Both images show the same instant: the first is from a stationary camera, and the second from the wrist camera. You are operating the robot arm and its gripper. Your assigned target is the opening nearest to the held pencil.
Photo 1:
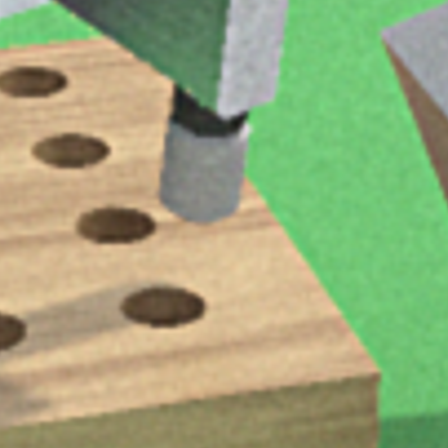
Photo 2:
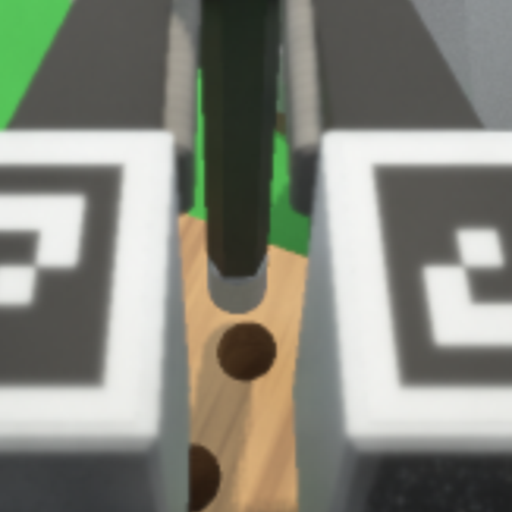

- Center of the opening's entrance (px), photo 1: (163, 306)
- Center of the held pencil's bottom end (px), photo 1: (198, 206)
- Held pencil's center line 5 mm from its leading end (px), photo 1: (203, 165)
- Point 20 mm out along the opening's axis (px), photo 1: (164, 130)
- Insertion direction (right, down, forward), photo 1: [-0.04, 0.91, 0.42]
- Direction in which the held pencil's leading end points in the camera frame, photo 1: [-0.14, 0.85, 0.51]
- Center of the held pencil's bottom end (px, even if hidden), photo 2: (237, 289)
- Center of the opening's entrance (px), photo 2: (246, 350)
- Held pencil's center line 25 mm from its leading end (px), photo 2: (238, 195)
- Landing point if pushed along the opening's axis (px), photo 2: (246, 320)
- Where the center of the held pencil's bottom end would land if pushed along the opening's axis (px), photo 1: (197, 292)

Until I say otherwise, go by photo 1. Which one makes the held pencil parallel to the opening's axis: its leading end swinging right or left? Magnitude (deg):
5.3 deg right

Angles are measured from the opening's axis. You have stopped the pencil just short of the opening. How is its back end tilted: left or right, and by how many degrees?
Right, 5.3°

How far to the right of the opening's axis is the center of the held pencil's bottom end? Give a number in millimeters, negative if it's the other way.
3.4

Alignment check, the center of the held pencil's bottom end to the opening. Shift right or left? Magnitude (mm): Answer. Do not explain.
3.4 mm left

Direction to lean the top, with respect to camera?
Away from the camera.

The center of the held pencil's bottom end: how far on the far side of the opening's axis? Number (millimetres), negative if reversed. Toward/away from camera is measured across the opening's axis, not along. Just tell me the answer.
3.1

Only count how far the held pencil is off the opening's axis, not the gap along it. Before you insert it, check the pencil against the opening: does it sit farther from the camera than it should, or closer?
Farther

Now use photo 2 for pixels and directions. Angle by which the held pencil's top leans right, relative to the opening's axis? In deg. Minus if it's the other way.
7.9

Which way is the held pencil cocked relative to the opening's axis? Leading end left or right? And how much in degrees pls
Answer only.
7.9 deg left

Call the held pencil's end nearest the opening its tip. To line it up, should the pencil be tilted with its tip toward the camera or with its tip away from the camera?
Tilt it 2.7° with its tip toward the camera.

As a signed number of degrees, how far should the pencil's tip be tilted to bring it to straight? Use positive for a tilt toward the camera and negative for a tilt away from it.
+2.7°
